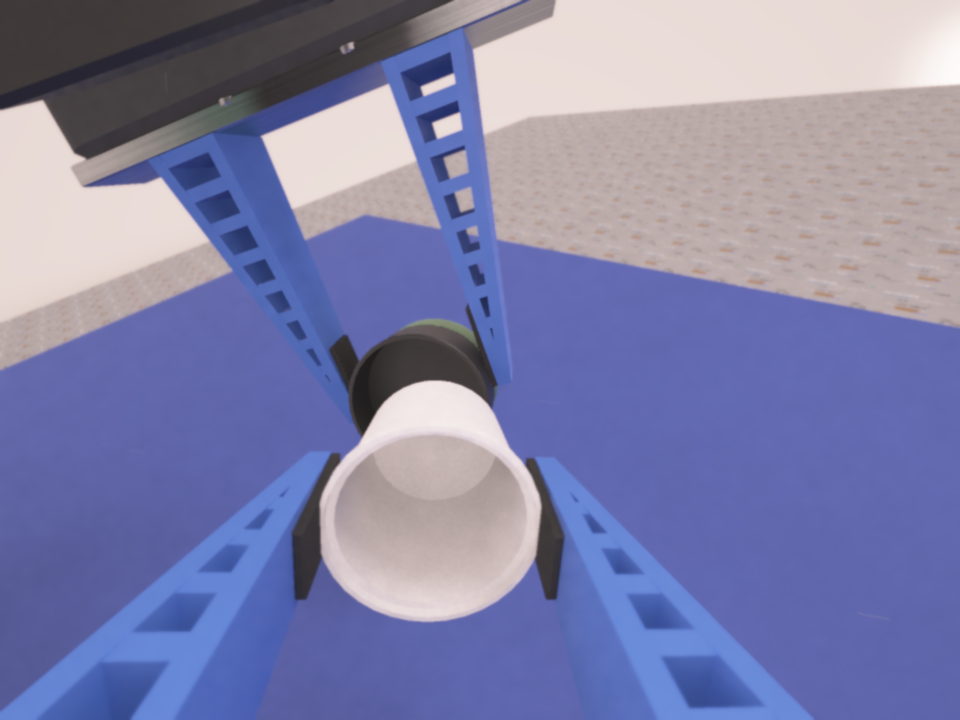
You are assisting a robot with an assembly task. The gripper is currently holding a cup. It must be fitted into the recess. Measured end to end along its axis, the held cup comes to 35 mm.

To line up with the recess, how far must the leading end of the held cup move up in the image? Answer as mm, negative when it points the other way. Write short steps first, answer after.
Leading end at (435, 443), recess at (417, 405)
Gap along the axis ≈ 24.9 mm
Pushed straight in, it lands at (454, 408)
Its miss has a component of 1.4 px down in the image
Scale that way ≈ 3.16 px/mm
Offset = 1.4 / 3.16 = 0.4 mm
Answer: 0.4

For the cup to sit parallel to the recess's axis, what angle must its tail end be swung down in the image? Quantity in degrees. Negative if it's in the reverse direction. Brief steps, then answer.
Leading end at (435, 443)
30 mm back along its center line: (432, 513)
If it were straight, that would be at (399, 510)
The difference has a component of 2.5 px down in the image
At about 4.76 px/mm, that's 2.5 / 4.76 = 0.5 mm
Its tail end leans asin(0.5 / 30) = 1° that way, so its leading end points up in the image
Answer: -1

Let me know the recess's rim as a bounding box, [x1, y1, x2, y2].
[351, 339, 484, 467]

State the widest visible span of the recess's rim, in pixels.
136 px

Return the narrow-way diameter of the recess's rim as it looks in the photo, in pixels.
124 px

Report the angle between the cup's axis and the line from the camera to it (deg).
25°

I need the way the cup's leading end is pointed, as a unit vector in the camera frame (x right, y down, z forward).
[-0.07, -0.27, 0.96]
